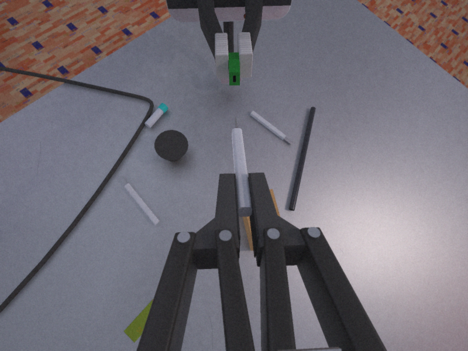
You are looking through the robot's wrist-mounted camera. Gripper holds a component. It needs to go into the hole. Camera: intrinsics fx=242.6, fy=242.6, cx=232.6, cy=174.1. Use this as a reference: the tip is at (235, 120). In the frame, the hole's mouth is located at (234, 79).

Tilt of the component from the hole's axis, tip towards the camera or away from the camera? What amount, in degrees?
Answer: 16.4° away
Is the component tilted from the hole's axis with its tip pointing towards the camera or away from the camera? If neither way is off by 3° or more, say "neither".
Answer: Away
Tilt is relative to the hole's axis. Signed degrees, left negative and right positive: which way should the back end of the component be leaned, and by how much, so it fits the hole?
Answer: -1.9°
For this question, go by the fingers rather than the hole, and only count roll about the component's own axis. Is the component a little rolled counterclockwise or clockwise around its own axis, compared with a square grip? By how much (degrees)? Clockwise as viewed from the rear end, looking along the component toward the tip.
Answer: Unclear from this view: probably between 36.0° clockwise and 7.0° counterclockwise. A closer look or another angle would help.
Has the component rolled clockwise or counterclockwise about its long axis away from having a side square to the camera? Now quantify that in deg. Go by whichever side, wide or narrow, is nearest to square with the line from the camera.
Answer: Can't tell exactly from this view: probably between 21.0° clockwise and 22.0° counterclockwise. A closer look or another angle would help.
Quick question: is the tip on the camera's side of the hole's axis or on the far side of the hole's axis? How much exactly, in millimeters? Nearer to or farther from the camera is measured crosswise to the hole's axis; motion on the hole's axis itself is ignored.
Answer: 1.9 mm to the far side
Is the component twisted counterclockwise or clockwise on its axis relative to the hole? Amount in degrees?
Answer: Unclear from this view: somewhere between 11.0° clockwise and 32.0° counterclockwise. I'd look again from closer, or from another side.
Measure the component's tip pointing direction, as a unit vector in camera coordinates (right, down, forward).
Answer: [-0.05, -0.69, 0.72]
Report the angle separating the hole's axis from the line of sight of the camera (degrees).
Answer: 38.6
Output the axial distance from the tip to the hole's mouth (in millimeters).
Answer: 38.8
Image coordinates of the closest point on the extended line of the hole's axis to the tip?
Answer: (236, 118)
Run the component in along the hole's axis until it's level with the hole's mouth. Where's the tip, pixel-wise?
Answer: (234, 81)
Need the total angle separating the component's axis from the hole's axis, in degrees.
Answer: 16.5
